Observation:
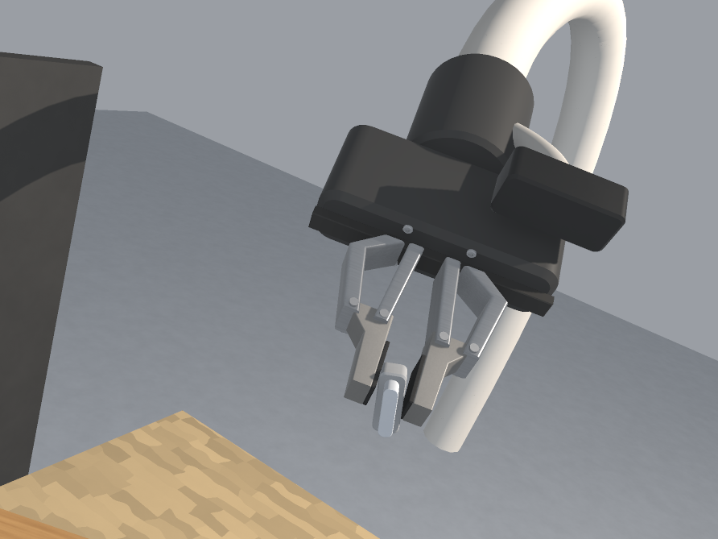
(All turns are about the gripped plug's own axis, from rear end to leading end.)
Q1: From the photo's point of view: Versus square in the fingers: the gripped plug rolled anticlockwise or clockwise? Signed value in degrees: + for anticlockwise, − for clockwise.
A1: 13
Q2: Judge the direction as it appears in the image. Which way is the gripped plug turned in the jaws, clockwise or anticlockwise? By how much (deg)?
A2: Anticlockwise, 13 deg
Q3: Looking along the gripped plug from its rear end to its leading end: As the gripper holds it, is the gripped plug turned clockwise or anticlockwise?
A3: Clockwise
